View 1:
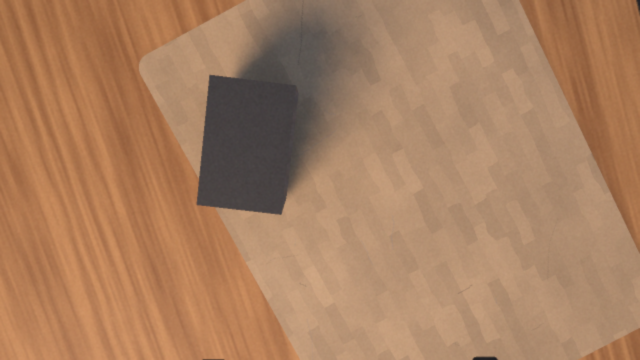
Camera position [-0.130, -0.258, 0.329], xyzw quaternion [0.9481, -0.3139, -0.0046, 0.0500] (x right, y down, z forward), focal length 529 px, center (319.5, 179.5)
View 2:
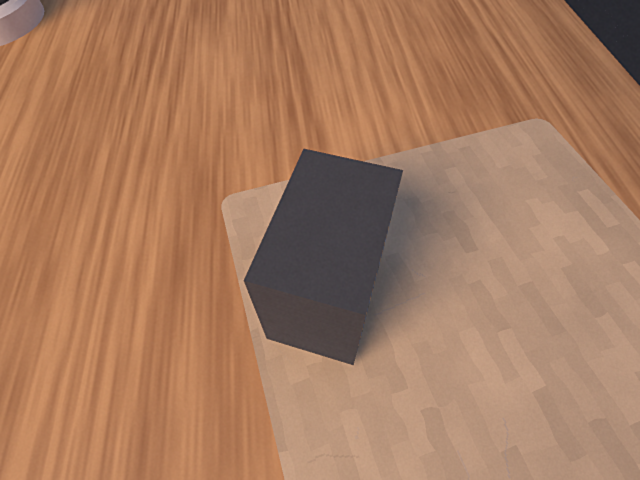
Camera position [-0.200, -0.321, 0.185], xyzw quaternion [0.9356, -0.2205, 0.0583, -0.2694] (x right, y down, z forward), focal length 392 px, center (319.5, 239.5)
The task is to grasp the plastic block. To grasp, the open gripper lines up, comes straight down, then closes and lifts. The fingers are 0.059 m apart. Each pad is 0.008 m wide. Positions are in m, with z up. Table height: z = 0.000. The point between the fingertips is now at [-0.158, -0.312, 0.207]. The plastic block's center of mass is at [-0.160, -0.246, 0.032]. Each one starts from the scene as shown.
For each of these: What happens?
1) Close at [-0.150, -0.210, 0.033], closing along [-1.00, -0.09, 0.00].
It slips out as the fingers close.
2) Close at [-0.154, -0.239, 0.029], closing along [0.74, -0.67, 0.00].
It's held firmly, and lifts cleanly.
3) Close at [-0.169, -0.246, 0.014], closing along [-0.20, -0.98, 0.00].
A finger hits the plastic block on the way in.
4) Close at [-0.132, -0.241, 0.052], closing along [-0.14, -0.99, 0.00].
It slips out as the fingers close.
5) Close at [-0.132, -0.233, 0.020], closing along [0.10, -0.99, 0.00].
It slips out as the fingers close.
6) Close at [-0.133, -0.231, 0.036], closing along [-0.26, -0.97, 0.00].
A finger hits the plastic block on the way in.
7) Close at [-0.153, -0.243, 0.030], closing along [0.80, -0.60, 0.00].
It's held firmly, and lifts cleanly.
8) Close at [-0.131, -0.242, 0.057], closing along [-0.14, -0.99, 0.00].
It slips out as the fingers close.
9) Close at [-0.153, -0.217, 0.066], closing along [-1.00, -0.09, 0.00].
The fingers miss it, and close on air.
